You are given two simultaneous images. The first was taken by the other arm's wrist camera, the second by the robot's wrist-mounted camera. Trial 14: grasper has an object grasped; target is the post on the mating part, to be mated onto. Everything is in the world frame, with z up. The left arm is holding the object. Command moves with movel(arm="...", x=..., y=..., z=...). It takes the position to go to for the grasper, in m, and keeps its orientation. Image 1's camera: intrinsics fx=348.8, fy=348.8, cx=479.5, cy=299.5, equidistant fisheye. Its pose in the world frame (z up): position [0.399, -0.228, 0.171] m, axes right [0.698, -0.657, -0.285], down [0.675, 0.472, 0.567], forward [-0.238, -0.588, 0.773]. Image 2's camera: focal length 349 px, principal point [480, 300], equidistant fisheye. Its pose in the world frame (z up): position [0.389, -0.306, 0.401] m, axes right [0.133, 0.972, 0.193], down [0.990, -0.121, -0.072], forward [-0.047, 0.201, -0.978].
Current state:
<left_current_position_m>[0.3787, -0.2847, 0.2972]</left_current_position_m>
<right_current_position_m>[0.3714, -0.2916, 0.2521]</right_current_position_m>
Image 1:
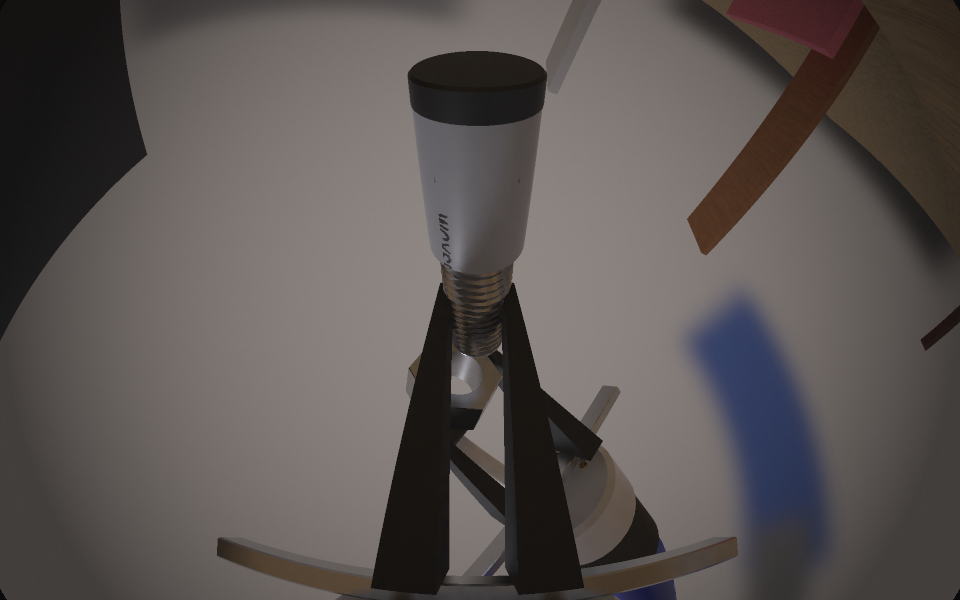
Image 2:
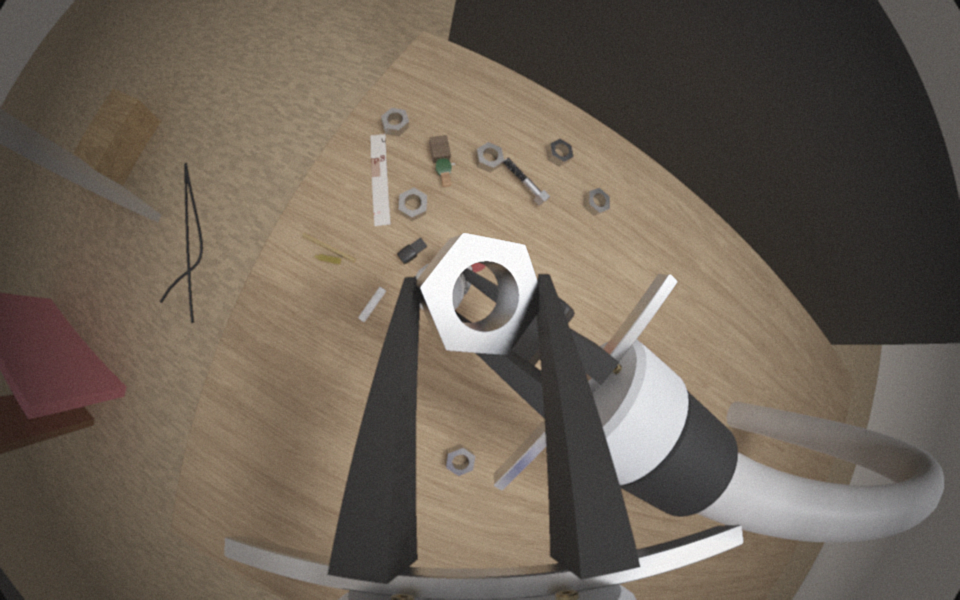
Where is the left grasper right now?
[0.3787, -0.2847, 0.2972]
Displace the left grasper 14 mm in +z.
movel(arm="left", x=0.3787, y=-0.2847, z=0.3112)
